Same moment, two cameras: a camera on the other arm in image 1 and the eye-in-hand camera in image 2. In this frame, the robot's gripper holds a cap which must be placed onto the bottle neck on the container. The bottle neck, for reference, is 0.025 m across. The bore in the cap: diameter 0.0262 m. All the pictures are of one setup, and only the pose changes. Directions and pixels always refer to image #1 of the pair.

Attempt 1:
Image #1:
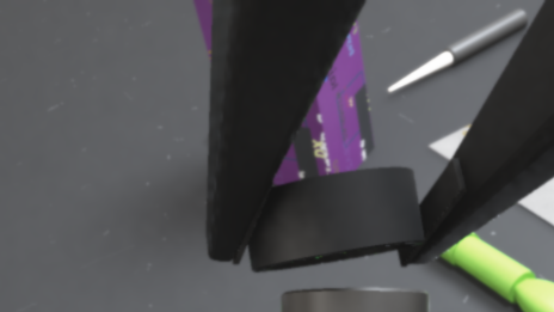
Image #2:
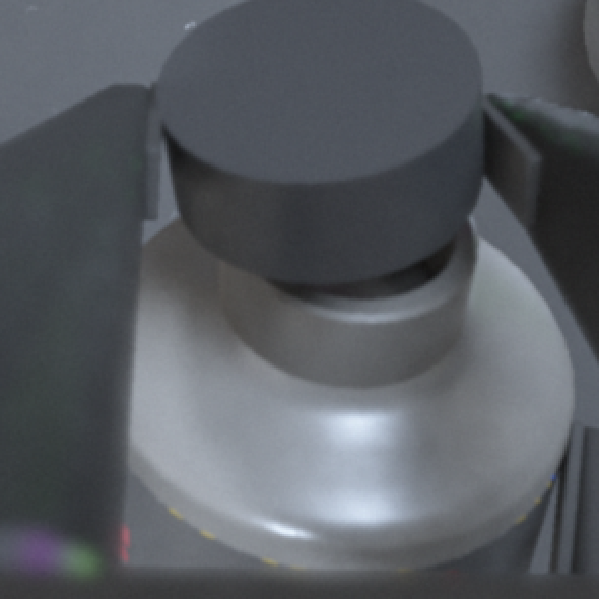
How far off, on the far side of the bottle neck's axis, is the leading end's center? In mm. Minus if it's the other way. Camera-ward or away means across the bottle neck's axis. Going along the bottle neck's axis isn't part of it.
-0.7

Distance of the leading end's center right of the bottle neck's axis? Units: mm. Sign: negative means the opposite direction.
-2.9
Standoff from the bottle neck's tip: 5.9 mm

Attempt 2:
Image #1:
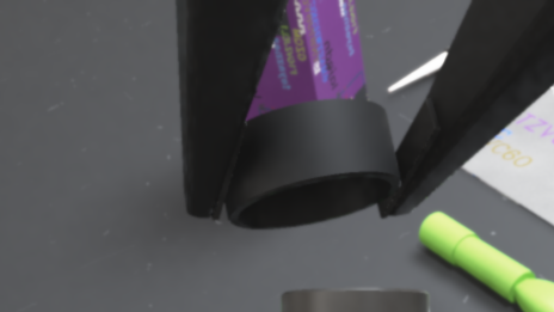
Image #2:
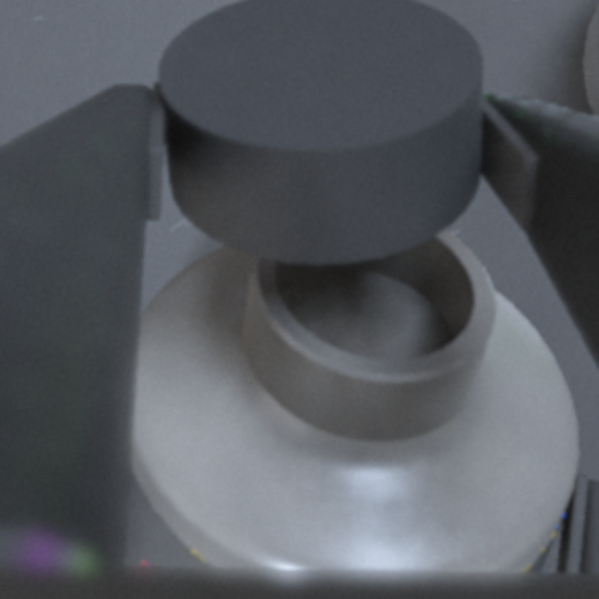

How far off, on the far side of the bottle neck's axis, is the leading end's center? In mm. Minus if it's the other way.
-2.6

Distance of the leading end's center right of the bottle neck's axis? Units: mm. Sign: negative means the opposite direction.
-6.8
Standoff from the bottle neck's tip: 14.7 mm

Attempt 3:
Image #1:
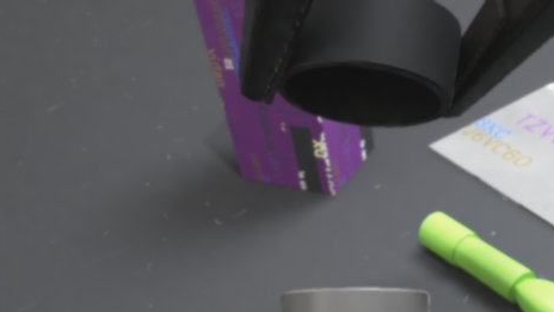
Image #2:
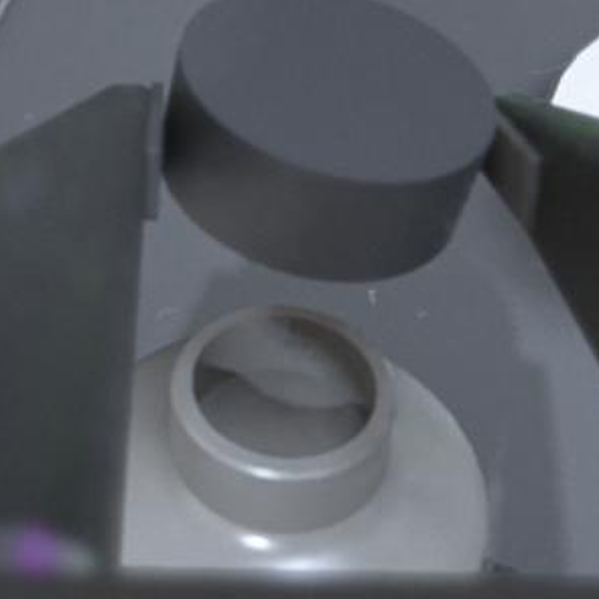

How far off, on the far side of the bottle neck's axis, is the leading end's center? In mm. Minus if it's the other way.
-2.6

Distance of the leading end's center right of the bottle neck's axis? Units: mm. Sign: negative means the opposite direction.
1.2
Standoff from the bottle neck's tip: 32.2 mm

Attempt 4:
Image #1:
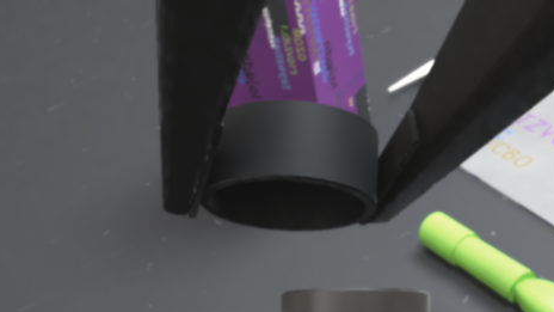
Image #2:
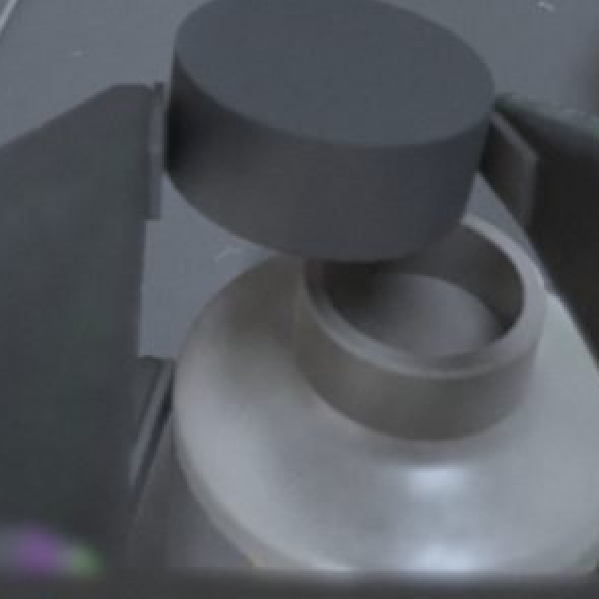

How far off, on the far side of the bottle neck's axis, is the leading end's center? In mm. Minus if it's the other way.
-3.8

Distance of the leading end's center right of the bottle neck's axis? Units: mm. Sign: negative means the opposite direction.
-11.4
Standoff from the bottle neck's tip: 14.0 mm
